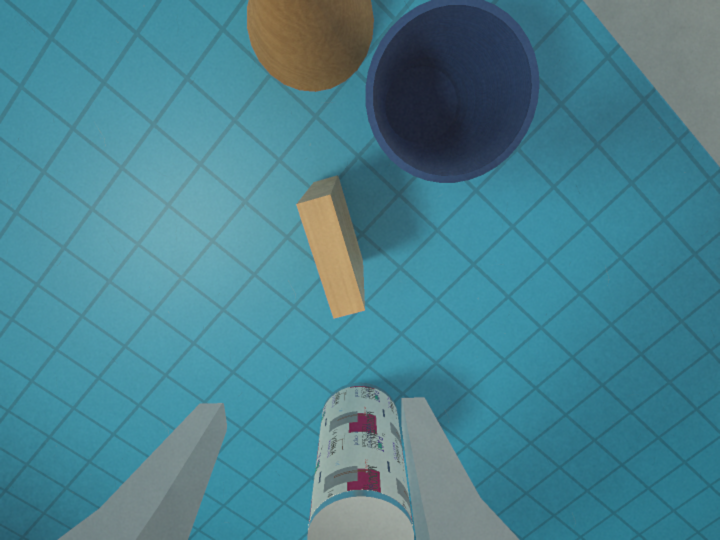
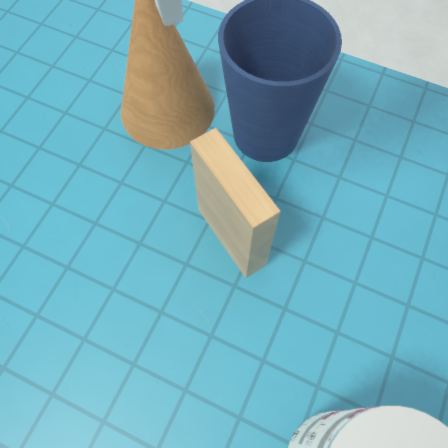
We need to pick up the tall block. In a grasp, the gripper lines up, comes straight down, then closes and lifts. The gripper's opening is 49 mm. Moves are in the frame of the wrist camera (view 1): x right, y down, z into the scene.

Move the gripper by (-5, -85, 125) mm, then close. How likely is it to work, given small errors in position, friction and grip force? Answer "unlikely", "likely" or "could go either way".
could go either way
